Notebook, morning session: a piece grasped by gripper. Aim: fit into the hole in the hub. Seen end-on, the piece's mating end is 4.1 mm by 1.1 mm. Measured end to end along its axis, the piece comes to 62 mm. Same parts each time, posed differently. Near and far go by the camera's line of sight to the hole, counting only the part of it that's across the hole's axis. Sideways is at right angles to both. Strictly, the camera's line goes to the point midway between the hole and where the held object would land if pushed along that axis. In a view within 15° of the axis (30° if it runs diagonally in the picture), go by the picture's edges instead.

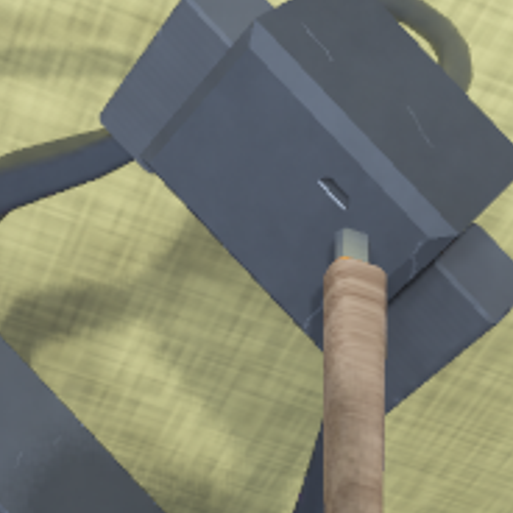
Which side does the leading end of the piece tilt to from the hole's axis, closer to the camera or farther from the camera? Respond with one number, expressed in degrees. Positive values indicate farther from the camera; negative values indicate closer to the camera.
1

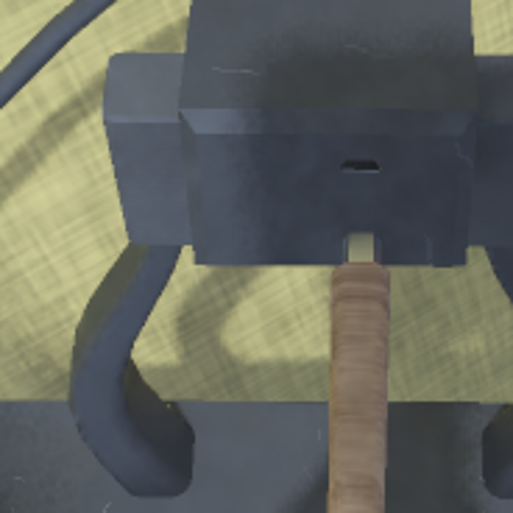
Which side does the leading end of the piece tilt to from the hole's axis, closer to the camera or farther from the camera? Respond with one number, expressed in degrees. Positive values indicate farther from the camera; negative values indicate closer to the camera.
0

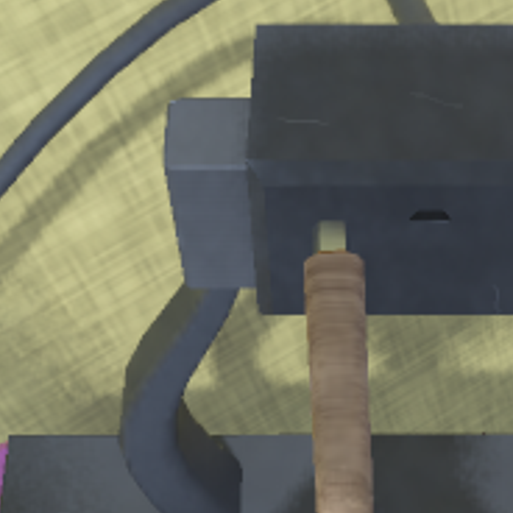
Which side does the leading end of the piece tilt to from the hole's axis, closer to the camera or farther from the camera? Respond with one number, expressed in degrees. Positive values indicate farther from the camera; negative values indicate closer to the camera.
-2

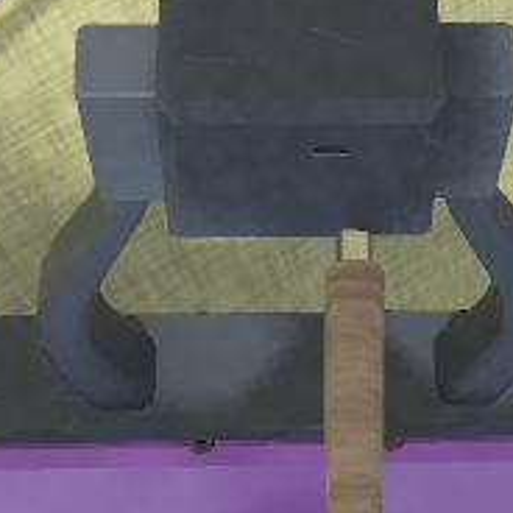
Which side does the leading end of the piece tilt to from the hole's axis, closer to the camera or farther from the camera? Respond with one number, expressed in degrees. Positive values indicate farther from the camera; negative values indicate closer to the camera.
7

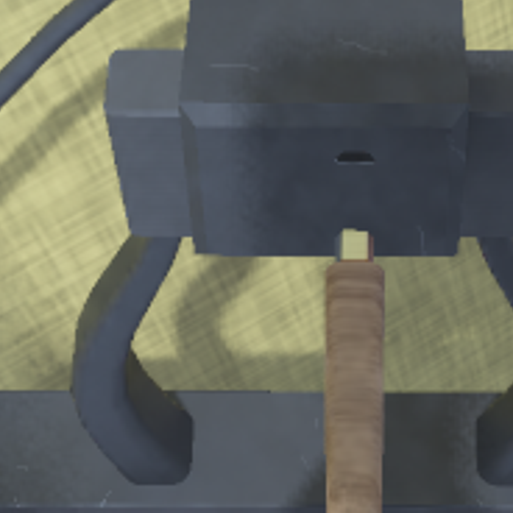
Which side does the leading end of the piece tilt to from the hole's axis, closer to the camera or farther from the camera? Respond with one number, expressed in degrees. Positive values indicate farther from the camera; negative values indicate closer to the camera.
0

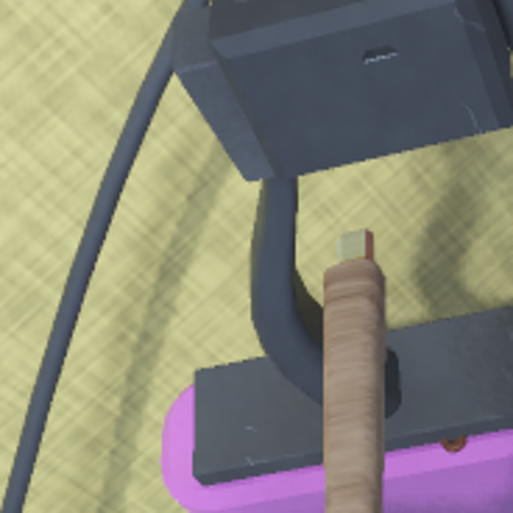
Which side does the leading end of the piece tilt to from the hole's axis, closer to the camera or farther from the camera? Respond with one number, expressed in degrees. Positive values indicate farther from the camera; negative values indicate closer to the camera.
0

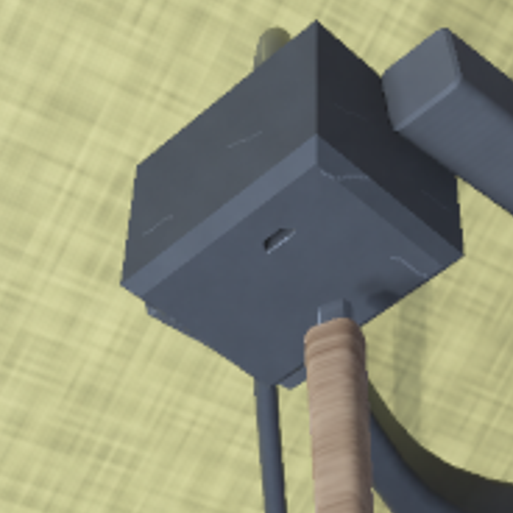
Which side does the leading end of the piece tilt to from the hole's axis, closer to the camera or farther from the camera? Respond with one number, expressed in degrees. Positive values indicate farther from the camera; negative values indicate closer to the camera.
7

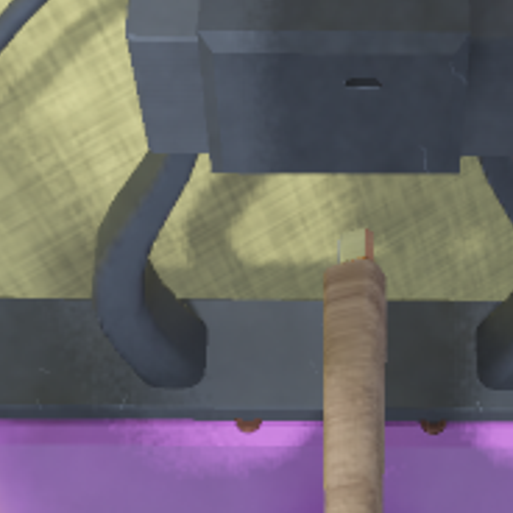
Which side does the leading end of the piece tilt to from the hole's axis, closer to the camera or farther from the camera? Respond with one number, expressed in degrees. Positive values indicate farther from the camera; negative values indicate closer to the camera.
3
